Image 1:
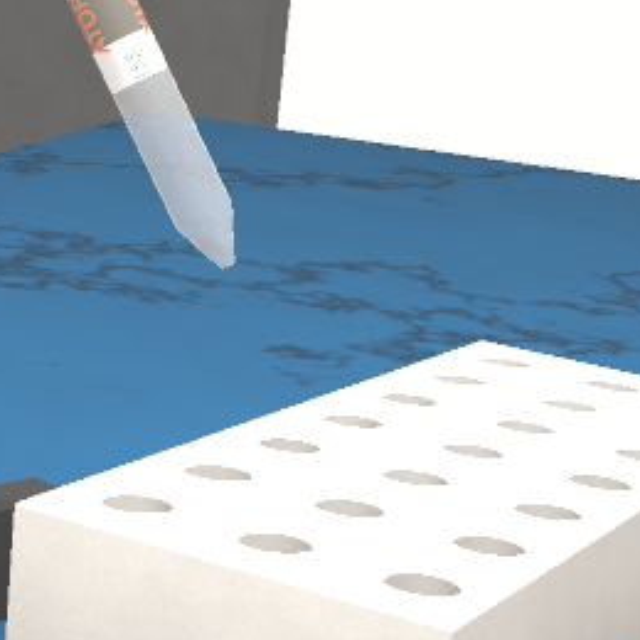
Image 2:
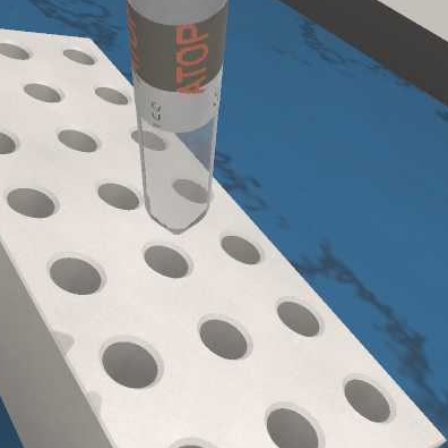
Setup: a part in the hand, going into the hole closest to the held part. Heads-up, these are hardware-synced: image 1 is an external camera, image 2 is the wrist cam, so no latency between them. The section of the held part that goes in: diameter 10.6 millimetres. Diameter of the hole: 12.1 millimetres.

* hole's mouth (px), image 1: (219, 469)
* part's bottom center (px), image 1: (227, 266)
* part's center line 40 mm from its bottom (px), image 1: (125, 49)
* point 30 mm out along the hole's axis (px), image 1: (236, 303)
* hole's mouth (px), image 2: (131, 361)
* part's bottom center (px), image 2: (177, 228)
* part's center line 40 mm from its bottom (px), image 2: (177, 65)
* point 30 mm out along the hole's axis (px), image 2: (184, 256)
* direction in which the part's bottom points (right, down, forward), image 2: [0.00, 0.45, 0.89]
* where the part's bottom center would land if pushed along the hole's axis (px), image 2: (115, 358)
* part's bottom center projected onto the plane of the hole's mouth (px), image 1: (208, 463)
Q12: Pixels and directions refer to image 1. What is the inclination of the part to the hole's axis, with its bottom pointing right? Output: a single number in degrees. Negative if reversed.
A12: +31
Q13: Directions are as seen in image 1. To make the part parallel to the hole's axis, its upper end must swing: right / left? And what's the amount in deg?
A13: right, 31°
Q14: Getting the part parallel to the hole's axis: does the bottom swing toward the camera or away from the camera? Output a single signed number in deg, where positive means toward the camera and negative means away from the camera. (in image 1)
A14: -6
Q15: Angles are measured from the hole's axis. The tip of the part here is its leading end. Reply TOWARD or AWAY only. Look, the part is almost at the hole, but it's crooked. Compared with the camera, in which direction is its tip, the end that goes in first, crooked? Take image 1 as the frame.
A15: TOWARD
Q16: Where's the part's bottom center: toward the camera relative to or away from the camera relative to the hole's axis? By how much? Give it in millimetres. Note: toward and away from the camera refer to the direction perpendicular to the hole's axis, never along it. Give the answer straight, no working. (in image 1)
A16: away, 3 mm
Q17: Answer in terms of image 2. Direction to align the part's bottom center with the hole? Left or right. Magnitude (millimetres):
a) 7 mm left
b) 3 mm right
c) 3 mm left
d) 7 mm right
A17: b
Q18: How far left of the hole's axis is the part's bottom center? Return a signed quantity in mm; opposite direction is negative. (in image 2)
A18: +3
